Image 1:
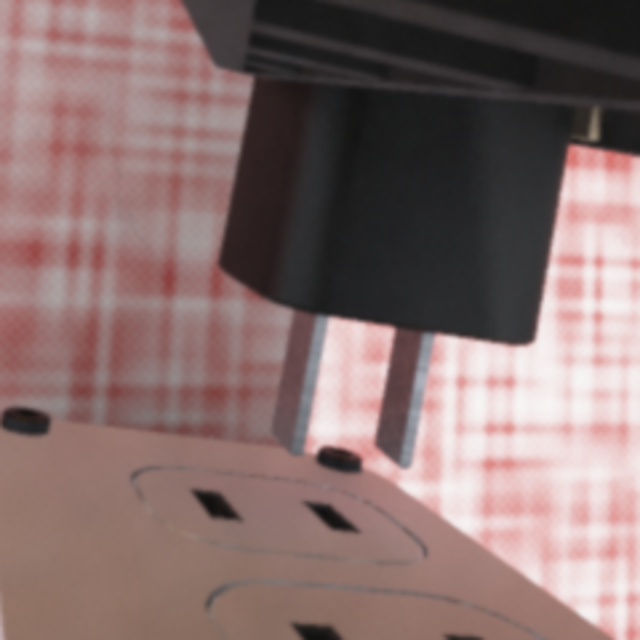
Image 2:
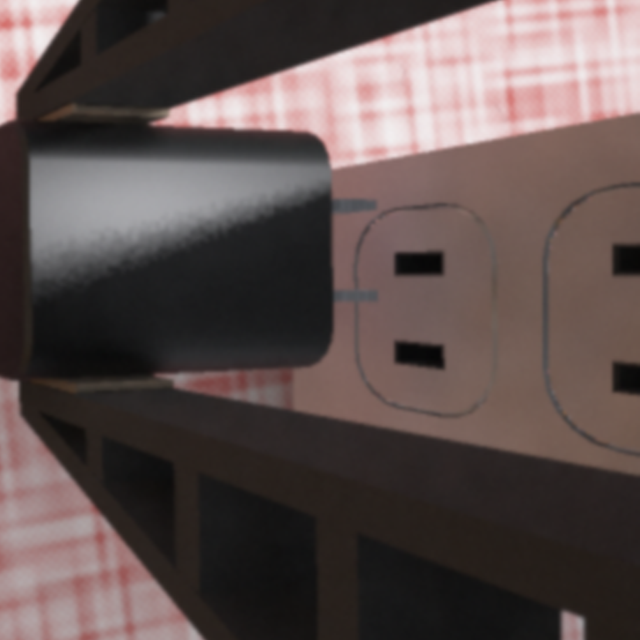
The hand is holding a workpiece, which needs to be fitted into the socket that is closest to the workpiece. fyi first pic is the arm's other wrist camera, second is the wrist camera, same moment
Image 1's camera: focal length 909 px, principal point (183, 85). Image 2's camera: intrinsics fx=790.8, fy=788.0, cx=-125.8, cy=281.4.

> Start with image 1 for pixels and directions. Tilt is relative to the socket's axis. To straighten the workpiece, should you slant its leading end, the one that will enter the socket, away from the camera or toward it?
toward

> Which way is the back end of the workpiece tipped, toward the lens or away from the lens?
Toward the lens

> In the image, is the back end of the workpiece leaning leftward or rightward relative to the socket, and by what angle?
Rightward, 2°

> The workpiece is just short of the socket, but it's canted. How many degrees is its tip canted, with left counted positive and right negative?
+2°

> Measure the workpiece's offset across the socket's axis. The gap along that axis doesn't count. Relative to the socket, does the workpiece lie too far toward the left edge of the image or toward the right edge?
It lies too far toward the right edge.

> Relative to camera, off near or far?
Far
